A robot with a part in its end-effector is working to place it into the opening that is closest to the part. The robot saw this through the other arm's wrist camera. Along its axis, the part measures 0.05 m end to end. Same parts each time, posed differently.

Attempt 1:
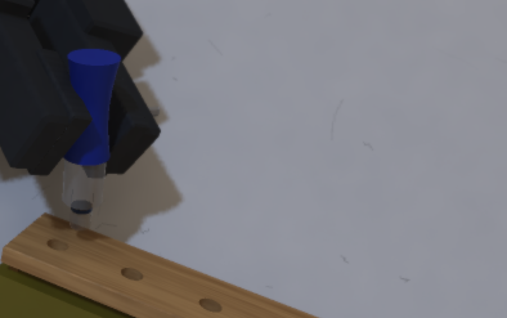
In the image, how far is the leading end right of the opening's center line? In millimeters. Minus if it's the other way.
5
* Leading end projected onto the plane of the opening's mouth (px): (76, 239)

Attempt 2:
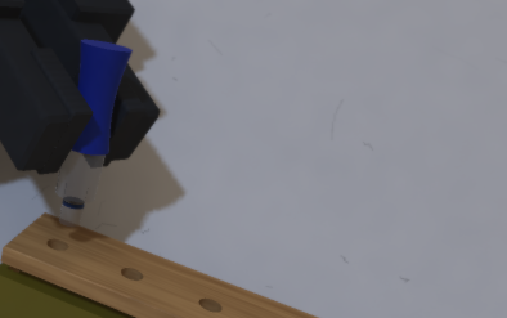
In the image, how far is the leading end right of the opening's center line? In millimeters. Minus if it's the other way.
2
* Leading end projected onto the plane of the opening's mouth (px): (64, 242)

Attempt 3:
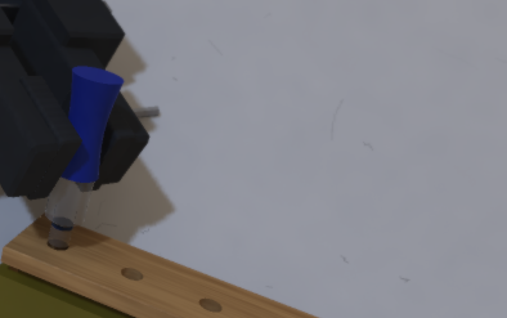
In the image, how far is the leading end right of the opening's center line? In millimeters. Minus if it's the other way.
0
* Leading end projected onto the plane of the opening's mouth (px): (57, 244)

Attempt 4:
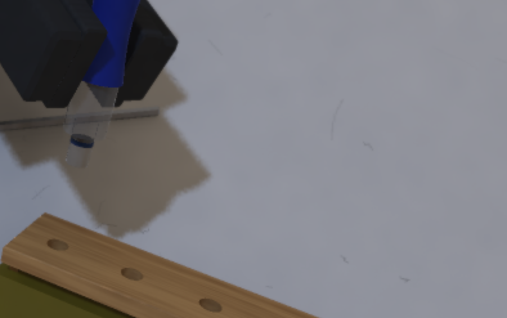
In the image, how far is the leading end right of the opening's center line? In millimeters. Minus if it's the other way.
0
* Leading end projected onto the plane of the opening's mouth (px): (57, 244)
